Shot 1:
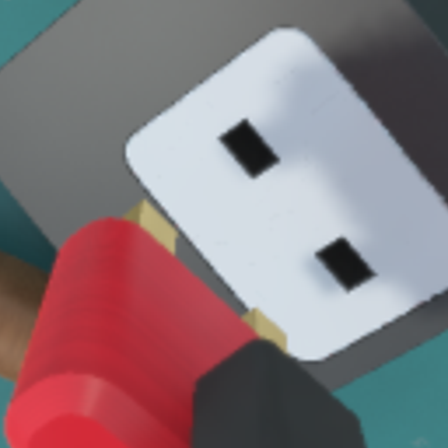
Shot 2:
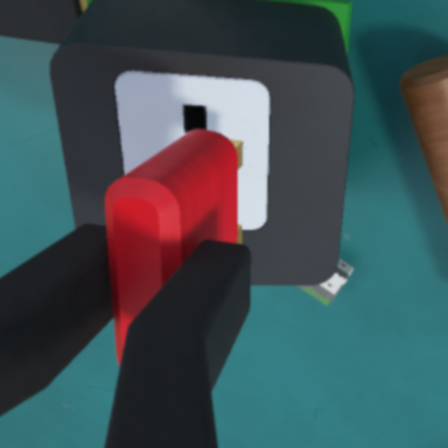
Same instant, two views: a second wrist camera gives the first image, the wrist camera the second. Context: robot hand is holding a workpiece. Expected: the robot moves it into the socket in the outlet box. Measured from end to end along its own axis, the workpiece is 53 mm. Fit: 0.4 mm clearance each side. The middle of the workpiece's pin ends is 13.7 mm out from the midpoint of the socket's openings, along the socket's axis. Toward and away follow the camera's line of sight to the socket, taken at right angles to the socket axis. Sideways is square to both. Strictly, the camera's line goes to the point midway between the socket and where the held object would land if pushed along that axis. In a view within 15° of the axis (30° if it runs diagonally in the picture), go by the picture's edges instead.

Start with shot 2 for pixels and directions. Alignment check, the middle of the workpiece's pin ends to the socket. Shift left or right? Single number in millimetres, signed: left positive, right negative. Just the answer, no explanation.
10.4
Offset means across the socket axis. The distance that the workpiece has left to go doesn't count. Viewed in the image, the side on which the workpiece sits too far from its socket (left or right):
Right
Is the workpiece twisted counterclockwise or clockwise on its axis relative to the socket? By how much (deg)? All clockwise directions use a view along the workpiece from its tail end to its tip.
Counterclockwise, 1°
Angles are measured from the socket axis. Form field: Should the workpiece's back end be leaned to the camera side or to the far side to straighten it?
The back end should be leaned 8° to the far side.
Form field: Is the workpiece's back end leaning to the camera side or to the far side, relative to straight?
The back end leans 8° to the camera side.
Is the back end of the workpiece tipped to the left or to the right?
left
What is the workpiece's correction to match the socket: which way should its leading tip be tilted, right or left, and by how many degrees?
Left, 16 degrees
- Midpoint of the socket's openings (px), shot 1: (297, 208)
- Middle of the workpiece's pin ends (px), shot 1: (206, 276)
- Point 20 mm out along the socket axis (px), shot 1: (256, 276)
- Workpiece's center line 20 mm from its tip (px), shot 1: (202, 355)
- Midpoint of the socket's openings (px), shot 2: (196, 158)
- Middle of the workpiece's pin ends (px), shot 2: (235, 193)
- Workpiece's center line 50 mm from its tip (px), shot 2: (148, 287)
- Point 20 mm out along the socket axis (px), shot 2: (188, 199)
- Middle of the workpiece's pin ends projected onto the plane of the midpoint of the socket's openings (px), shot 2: (237, 166)
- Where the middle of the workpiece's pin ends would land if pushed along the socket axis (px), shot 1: (237, 231)
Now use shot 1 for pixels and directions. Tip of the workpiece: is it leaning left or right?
Left.
